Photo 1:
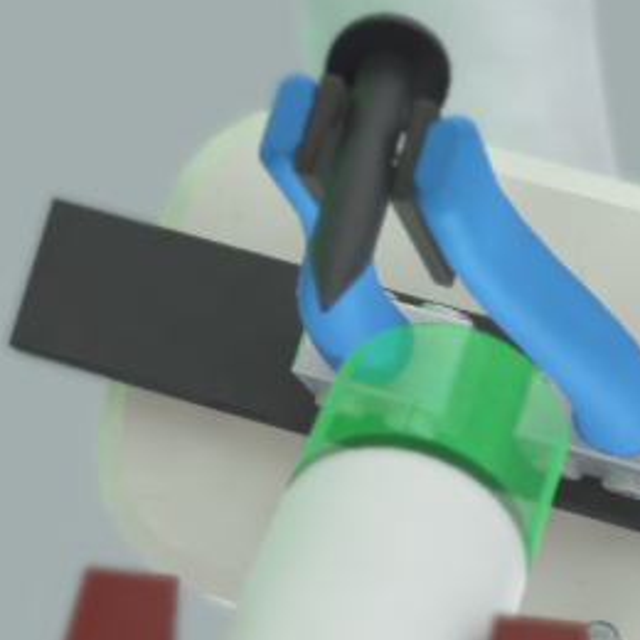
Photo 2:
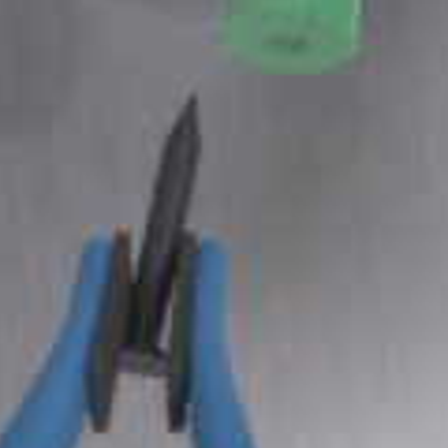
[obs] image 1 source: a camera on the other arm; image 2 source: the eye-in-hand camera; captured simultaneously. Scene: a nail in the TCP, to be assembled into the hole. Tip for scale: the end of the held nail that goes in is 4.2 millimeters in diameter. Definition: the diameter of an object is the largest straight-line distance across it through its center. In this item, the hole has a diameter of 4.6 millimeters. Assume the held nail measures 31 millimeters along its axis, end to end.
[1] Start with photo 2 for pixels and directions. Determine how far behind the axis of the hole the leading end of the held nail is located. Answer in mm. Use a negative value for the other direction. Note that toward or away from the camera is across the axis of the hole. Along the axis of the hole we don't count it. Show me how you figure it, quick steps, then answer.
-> Photo 2: tip at (194, 95), hole at (286, 45)
Photo 1: tip at (324, 308), hole at (448, 420)
Let g be the gap along the axis, d the offset away from photo 2's camera, and s the offset to the right in photo 2
s ≈ -9.5 mm
In photo 2 it looks 6.0 mm out along the axis: 0.89 g + 0.45 d + 0.02 s = 6.0
In photo 1 it looks 3.8 mm out along the axis: 0.63 g + 0.76 d + 0.16 s = 3.8
Solving: g = 5.9 mm, d = 2.1 mm
Answer: 2.1

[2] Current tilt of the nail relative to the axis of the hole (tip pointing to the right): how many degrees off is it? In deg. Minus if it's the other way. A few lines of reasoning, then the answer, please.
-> Tip at (194, 95)
30 mm back along its center line: (137, 356)
If it were straight, that would be at (169, 362)
The difference has a component of 31.7 px to the left
At about 9.79 px/mm, that's 31.7 / 9.79 = 3.2 mm
Its tail end leans asin(3.2 / 30) = 6° that way, so its tip points to the right
Answer: 6

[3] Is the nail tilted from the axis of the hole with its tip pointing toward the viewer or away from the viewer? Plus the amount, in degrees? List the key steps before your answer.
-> If it were straight, the nail would be seen about 66° from end-on
It's seen about 65° from end-on
Its tail end leans 66 - 65 = 1° toward the viewer, so its tip points away from the viewer
Answer: Away, 1°
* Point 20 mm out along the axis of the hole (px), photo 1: (515, 244)
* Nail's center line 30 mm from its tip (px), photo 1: (387, 76)
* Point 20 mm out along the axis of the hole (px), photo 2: (273, 218)
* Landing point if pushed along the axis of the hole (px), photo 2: (198, 47)
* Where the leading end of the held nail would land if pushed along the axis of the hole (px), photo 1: (300, 360)

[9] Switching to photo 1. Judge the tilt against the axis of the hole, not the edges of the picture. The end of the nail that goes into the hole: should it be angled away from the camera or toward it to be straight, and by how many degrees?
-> Away from the camera, 3°

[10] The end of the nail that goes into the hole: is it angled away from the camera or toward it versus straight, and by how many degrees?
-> Toward the camera, 3°
